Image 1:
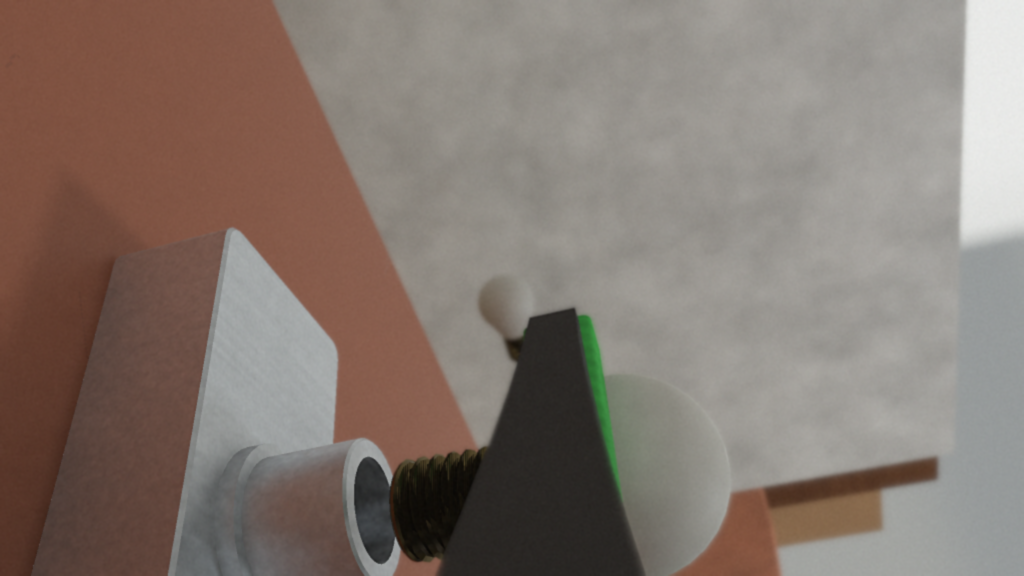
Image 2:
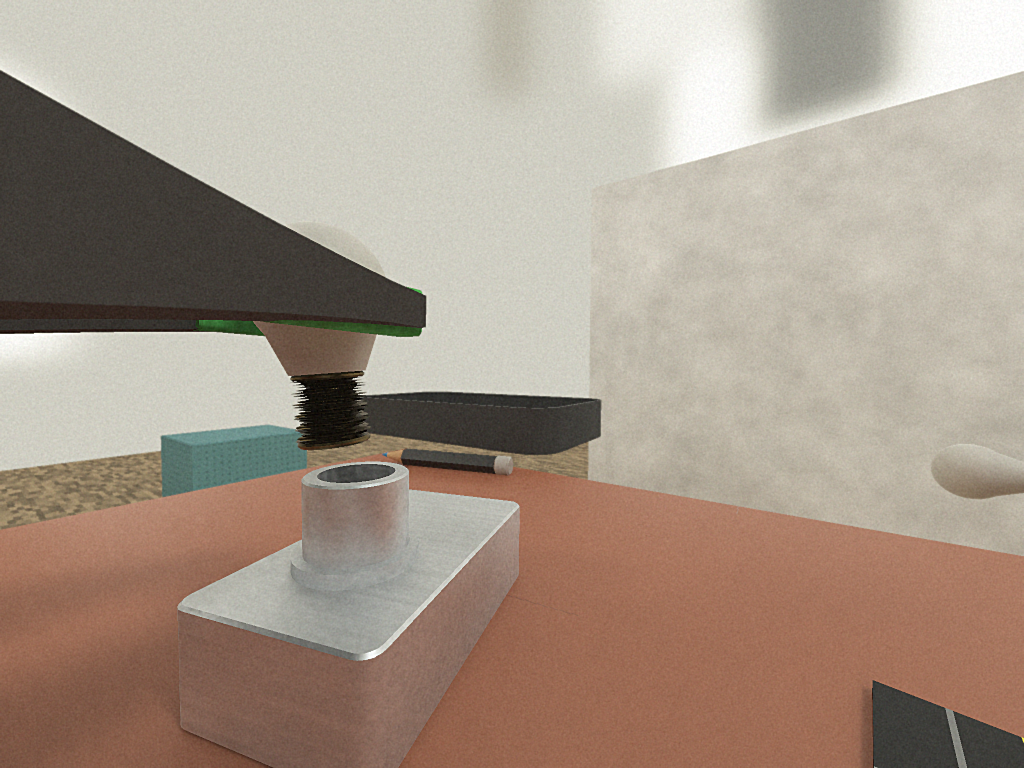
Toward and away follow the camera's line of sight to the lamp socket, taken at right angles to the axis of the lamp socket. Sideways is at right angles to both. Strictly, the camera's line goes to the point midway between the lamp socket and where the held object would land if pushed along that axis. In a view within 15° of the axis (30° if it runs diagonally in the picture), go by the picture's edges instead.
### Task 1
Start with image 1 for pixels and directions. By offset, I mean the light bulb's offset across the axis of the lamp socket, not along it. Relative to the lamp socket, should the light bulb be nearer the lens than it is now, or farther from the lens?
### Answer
Farther

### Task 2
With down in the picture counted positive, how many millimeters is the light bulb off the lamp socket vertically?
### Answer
1 mm

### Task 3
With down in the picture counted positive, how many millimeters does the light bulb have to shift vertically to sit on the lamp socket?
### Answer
-1 mm

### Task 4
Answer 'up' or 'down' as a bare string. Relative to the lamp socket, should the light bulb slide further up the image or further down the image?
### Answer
up

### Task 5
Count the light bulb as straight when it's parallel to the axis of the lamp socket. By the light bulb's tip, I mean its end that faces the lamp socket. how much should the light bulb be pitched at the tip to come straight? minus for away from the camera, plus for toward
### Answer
+5°

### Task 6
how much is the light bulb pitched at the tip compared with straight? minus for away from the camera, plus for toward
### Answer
-5°
